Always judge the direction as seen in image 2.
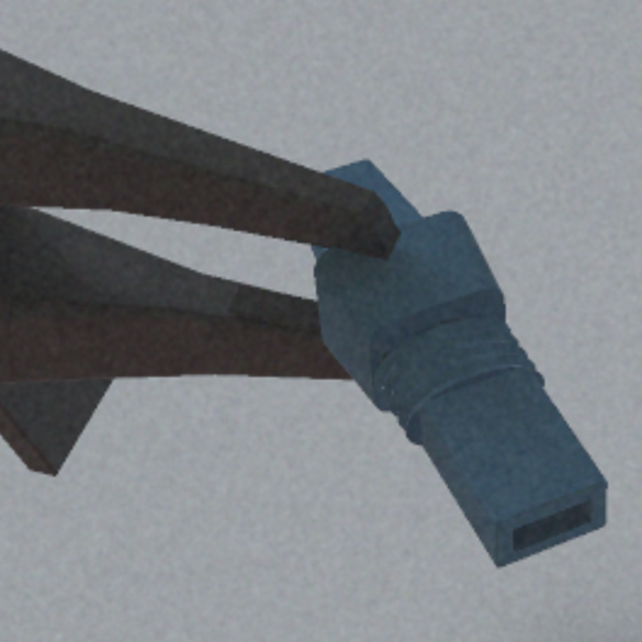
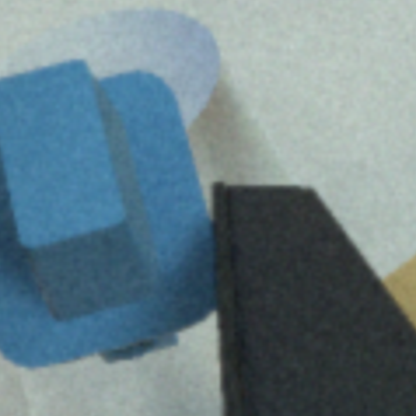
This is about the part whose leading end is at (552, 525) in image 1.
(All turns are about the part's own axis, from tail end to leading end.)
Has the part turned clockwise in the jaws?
no
